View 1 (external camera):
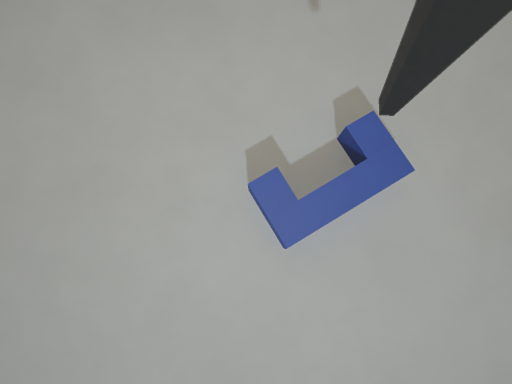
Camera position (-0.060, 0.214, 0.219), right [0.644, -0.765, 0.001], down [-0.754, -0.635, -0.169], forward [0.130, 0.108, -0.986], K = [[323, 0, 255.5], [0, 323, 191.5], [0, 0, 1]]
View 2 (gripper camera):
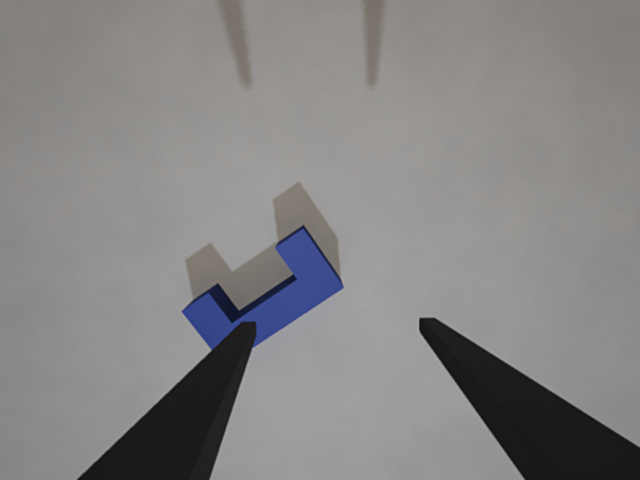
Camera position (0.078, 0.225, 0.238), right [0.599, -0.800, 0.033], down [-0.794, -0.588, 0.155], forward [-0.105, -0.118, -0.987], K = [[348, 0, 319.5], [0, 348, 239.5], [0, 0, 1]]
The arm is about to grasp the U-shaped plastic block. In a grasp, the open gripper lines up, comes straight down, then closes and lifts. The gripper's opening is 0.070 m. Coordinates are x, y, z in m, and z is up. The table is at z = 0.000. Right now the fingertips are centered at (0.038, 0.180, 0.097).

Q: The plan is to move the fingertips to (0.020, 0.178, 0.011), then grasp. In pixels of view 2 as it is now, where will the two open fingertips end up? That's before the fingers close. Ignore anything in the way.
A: (261, 298) and (365, 296)

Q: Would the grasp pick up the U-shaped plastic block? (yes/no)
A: no

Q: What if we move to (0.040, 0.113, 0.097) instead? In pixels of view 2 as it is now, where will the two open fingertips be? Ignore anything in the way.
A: (379, 407) and (532, 402)

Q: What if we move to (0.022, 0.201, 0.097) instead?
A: (191, 328) and (356, 324)
